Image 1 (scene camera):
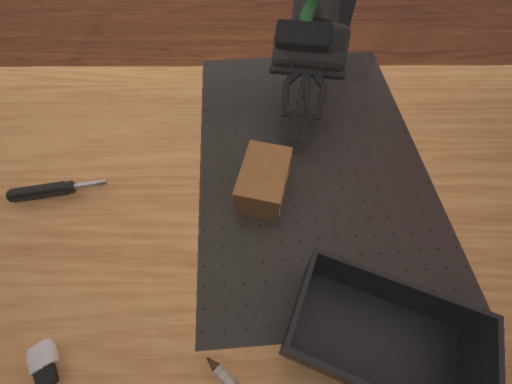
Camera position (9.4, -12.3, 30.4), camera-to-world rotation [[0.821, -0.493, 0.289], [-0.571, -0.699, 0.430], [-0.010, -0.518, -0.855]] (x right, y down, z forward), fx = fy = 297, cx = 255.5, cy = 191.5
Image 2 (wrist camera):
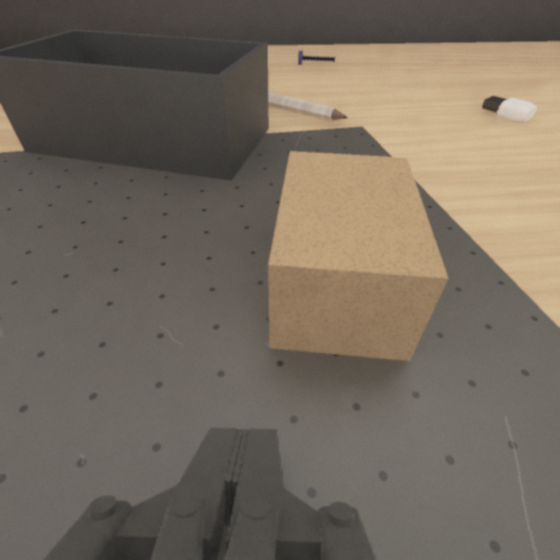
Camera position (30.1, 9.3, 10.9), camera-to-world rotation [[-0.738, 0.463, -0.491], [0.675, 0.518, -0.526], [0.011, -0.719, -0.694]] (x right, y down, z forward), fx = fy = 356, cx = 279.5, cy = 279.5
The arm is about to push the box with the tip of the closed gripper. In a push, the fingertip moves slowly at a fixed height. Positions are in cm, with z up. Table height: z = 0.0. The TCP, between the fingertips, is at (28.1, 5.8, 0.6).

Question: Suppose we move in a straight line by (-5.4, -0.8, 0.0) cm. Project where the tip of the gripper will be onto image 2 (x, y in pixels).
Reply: (345, 327)

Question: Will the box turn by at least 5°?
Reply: Yes
